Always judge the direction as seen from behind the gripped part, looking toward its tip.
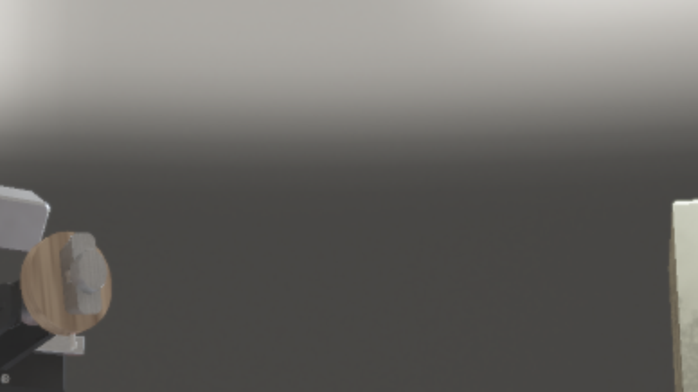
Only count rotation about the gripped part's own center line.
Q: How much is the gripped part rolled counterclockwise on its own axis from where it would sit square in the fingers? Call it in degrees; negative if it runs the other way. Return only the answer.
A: -5
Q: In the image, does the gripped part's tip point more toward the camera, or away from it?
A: Toward
